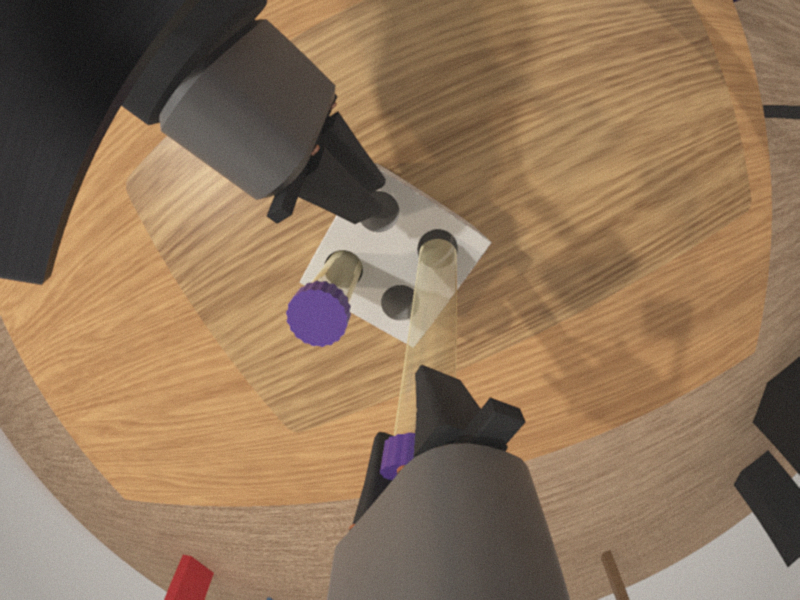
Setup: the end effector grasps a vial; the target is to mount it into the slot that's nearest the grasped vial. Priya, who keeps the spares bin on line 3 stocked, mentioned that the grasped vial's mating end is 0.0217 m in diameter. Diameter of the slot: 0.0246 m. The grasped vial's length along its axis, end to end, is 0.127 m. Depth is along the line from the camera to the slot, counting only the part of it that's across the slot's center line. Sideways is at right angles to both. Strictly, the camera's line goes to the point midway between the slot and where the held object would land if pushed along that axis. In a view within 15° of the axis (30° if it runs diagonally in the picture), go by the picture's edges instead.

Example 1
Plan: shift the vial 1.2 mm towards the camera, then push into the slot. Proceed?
Not yet. Tilt the vial's back end 14° right and 17° towards the camera, pivoting on its leading end. Then make that move, and guide it straight in.
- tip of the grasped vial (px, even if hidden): (438, 253)
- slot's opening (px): (437, 249)
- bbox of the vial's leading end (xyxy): [421, 239, 454, 266]
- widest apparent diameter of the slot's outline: 41 px
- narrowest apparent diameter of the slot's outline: 39 px
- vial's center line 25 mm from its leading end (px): (436, 281)
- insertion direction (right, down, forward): [0.01, -0.38, 0.92]
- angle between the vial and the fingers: 22°
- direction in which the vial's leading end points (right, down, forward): [0.12, -0.68, 0.72]
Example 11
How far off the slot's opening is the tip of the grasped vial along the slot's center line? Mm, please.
Can't tell exactly when looking along the axis: roughly 0 to 14 mm. A look from the side would settle it.
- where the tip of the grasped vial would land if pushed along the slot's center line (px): (437, 251)
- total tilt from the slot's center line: 22°
